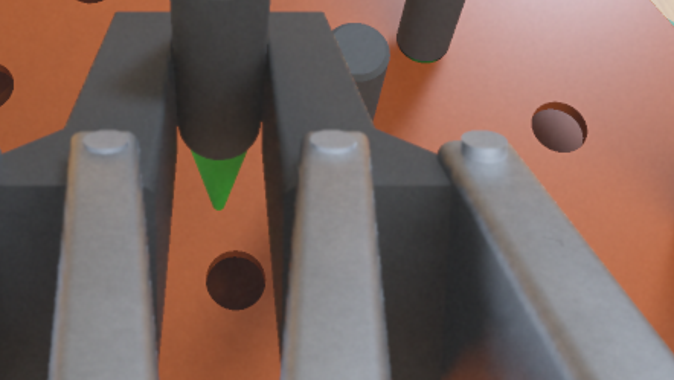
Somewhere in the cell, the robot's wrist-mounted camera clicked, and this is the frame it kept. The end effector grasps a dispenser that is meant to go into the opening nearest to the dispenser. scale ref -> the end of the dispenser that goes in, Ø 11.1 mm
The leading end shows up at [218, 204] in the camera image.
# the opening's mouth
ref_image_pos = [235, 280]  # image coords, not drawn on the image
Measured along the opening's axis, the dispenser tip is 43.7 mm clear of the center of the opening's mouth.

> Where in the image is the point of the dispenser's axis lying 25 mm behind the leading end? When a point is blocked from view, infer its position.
[219, 145]
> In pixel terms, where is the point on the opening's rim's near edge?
[235, 310]
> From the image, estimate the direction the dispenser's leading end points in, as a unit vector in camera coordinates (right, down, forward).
[0.00, 0.56, 0.83]
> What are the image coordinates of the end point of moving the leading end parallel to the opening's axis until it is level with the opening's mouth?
[218, 281]
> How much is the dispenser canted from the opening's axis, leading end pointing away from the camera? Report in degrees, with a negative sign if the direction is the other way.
0
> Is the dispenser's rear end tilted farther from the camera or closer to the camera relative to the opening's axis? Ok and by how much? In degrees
0 deg
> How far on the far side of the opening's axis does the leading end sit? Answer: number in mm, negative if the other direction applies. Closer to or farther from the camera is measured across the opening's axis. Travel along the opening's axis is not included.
0
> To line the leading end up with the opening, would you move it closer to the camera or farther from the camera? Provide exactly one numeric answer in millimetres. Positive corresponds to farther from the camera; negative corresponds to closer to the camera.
0
